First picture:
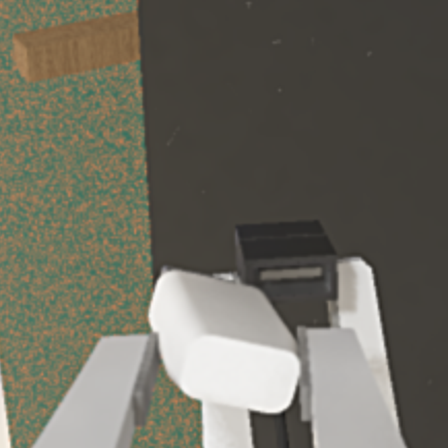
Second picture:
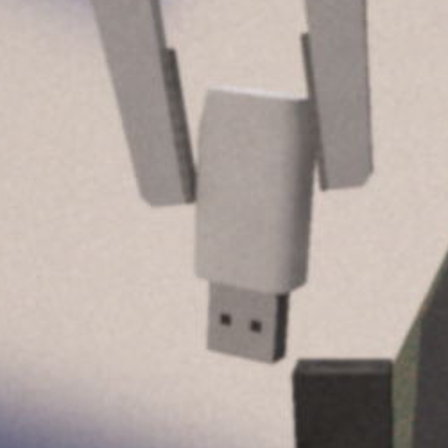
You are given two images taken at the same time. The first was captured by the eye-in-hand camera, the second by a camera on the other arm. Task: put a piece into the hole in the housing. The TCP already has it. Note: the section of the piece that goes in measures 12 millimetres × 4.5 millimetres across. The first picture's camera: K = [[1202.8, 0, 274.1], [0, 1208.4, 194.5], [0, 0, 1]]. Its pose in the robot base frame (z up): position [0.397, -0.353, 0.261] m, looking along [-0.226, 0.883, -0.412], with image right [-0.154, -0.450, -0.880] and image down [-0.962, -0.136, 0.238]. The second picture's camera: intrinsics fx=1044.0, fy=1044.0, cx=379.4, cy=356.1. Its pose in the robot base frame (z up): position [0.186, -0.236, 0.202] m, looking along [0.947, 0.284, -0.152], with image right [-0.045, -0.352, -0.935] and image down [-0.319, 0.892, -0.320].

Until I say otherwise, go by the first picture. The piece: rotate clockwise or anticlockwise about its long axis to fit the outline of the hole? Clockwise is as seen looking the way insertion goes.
Anticlockwise

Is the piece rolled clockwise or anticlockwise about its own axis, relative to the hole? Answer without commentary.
Clockwise

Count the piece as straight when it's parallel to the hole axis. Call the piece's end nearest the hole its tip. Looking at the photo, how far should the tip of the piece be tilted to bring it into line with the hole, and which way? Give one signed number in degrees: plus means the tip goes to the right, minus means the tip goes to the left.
6°

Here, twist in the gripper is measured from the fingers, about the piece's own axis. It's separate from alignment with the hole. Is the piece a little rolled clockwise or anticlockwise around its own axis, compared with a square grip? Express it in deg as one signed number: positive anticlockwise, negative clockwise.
-18

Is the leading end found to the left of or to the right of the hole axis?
Left

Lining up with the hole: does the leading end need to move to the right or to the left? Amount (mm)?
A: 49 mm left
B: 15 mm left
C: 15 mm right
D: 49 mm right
C
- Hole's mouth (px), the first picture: (291, 280)
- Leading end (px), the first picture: (196, 286)
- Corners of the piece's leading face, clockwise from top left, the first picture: (163, 264), (236, 280), (228, 307), (156, 291)
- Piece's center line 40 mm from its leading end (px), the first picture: (240, 374)
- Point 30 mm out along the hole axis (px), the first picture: (315, 343)
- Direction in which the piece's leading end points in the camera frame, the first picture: [-0.20, -0.20, 0.96]
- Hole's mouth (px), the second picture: (342, 366)
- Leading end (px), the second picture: (246, 354)
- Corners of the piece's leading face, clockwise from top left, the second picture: (205, 350), (220, 342), (286, 358), (273, 365)
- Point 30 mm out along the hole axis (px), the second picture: (336, 173)
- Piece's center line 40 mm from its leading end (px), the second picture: (259, 93)
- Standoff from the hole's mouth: 2 mm
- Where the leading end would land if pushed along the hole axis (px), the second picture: (246, 364)
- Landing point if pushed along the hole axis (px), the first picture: (196, 283)

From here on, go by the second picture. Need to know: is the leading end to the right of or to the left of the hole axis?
Left

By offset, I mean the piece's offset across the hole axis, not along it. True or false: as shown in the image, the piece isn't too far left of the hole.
False

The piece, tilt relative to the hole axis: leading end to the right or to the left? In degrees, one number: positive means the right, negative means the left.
-6
